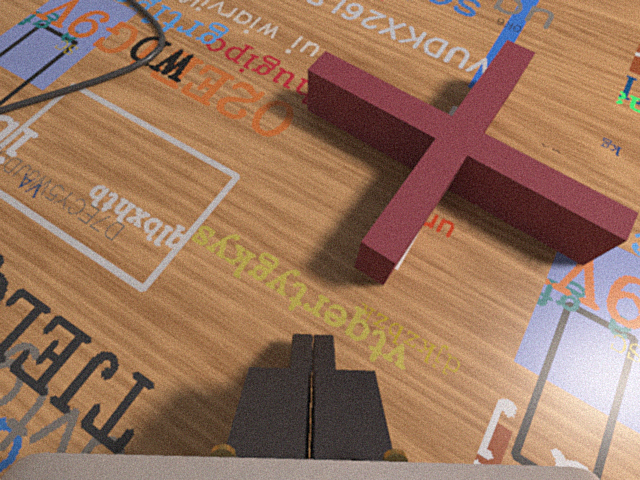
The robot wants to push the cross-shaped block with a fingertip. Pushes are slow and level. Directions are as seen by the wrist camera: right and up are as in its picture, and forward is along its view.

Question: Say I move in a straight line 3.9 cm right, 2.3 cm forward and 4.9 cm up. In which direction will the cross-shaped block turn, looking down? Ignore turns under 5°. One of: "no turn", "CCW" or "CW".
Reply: no turn
